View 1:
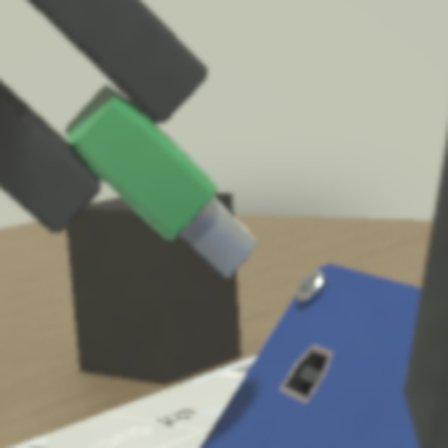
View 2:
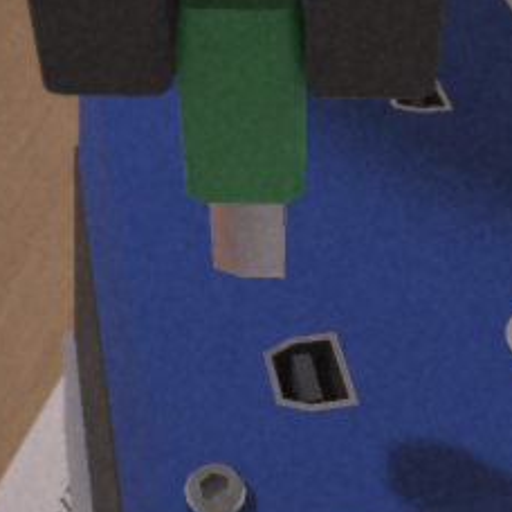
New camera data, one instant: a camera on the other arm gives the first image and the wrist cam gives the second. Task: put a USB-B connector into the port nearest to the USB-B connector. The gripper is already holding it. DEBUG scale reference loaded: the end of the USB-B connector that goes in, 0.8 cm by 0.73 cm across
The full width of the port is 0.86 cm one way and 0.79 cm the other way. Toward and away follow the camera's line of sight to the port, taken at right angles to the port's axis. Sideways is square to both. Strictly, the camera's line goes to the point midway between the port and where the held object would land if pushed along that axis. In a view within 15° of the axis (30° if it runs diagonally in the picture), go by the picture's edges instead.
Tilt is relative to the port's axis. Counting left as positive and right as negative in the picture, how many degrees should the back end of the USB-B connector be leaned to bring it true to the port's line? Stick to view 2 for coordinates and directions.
-7°
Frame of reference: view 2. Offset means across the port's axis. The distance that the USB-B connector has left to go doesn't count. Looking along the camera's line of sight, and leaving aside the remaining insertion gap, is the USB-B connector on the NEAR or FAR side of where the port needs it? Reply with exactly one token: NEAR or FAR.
NEAR
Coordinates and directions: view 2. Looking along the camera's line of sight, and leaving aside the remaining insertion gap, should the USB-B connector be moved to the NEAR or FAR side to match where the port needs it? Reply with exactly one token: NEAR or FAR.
FAR
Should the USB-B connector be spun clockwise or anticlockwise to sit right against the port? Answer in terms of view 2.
anticlockwise
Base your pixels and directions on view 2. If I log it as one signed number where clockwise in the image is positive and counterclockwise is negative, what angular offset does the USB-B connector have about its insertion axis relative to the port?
15°
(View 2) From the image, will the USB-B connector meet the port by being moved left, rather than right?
No
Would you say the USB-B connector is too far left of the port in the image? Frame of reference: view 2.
Yes
